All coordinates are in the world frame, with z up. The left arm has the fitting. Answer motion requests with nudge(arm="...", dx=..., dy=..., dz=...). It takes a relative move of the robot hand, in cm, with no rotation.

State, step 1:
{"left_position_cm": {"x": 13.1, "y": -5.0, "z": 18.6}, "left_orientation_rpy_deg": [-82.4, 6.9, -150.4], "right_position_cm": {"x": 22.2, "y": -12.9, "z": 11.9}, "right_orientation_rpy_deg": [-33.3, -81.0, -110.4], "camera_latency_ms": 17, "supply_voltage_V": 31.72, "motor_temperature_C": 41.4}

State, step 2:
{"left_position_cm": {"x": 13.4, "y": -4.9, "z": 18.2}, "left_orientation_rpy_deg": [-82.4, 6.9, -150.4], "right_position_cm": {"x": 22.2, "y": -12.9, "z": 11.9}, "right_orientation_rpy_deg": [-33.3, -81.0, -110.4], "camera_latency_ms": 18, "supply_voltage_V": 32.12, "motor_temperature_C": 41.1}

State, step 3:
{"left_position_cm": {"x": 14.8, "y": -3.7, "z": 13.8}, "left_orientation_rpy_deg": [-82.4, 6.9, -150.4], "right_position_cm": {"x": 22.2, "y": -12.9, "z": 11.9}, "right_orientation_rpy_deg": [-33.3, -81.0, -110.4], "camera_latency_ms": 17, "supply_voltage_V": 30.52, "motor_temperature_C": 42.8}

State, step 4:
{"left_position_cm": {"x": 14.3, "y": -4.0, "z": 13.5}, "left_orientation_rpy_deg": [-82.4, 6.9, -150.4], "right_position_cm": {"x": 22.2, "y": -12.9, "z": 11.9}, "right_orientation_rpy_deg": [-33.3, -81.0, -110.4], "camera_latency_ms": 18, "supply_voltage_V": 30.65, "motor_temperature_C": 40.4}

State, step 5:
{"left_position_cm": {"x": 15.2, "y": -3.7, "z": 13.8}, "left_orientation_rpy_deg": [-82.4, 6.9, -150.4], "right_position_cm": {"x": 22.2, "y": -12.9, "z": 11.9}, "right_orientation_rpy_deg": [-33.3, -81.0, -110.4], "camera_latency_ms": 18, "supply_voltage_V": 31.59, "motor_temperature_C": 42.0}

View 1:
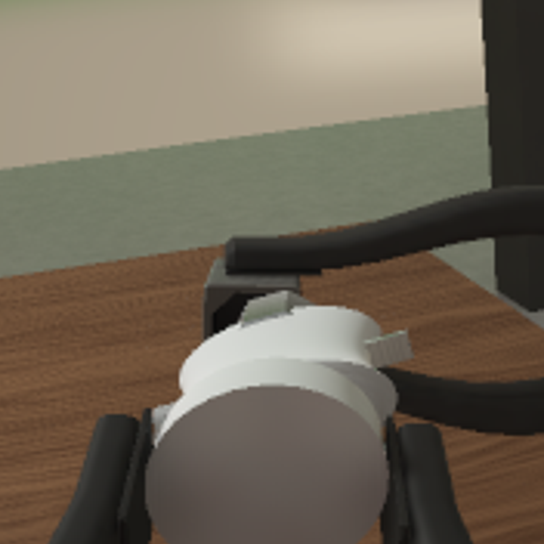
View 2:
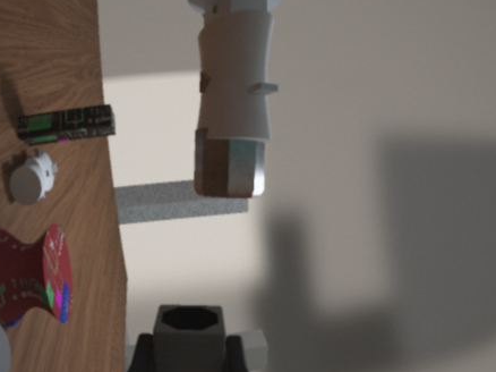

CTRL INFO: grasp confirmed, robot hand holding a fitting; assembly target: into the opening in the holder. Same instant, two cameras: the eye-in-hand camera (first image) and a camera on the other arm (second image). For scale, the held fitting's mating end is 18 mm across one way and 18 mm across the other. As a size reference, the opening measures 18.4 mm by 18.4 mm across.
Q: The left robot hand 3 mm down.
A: nudge(arm="left", dx=0.0, dy=0.0, dz=-0.3)
